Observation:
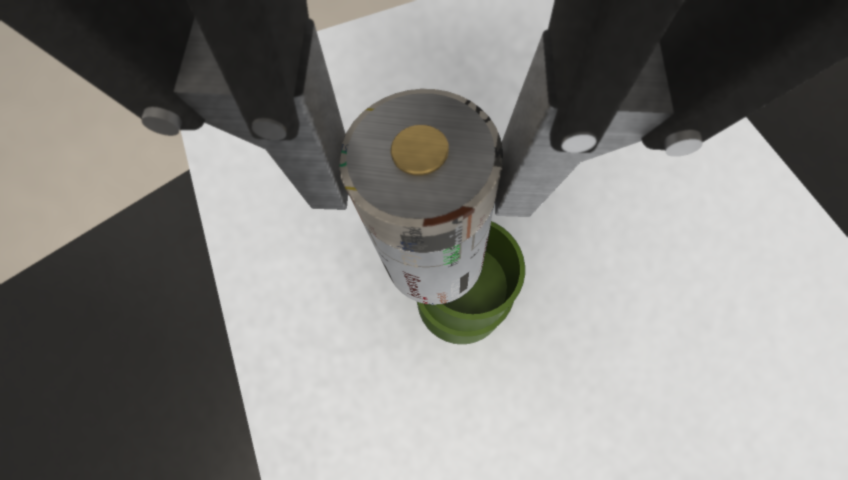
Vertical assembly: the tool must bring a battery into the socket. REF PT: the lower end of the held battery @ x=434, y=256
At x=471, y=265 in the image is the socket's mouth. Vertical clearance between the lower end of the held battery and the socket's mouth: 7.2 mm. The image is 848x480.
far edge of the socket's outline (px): x=477, y=221
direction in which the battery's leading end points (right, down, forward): [0.07, 0.38, 0.92]
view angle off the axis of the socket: 18°
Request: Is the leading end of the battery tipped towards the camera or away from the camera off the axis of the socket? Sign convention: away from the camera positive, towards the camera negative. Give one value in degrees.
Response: -1
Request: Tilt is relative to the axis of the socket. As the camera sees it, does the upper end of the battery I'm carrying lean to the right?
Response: No
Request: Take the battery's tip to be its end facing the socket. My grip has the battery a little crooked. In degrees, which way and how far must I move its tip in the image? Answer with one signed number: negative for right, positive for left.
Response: 3°
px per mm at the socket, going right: 2.8
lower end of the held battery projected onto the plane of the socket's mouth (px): x=433, y=263
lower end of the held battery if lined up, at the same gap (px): x=473, y=259
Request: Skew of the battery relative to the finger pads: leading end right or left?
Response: right
